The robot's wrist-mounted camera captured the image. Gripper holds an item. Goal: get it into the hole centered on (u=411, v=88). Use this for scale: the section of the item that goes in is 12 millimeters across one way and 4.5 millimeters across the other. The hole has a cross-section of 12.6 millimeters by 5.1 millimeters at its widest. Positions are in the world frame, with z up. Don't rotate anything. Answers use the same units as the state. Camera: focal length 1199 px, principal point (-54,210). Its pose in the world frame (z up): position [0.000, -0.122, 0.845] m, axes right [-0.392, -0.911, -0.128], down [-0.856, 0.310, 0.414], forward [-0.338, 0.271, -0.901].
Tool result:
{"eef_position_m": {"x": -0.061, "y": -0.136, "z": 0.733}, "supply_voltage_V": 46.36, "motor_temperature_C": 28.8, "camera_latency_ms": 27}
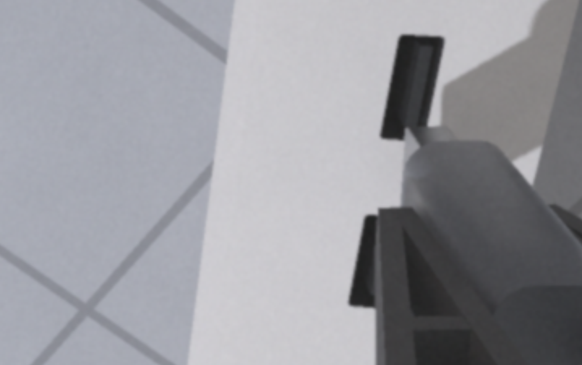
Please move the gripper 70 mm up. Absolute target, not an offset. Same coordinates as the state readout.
{"x": -0.061, "y": -0.136, "z": 0.803}
